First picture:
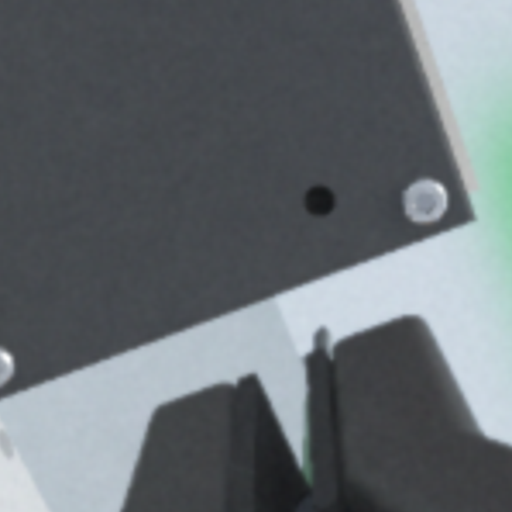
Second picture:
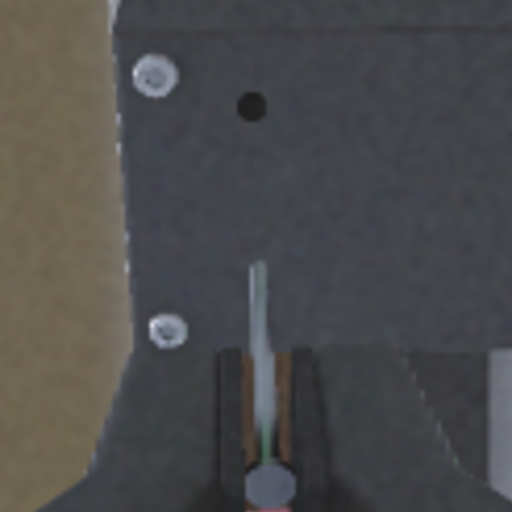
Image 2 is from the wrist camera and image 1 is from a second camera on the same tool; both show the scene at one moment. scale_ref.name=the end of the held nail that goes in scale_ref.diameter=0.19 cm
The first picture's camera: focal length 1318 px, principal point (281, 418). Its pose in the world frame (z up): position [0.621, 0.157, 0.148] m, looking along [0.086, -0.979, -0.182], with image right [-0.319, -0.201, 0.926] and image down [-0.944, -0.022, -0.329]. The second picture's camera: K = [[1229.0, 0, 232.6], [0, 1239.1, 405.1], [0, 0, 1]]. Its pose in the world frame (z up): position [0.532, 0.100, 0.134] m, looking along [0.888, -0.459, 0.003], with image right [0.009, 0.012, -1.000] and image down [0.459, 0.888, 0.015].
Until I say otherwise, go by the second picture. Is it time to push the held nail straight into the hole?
Yes. It's lined up and straight, so push it straight in.
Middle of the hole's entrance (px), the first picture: (319, 201)
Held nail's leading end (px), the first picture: (322, 326)
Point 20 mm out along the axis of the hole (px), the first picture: (319, 249)
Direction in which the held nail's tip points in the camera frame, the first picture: [0.03, -0.43, 0.90]
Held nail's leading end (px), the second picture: (258, 258)
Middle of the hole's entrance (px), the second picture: (252, 106)
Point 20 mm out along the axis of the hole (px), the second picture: (255, 168)
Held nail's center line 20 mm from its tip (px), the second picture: (263, 361)
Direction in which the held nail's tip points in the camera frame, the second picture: [-0.01, -0.56, 0.83]
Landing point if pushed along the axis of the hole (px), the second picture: (250, 104)
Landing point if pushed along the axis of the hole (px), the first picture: (321, 202)
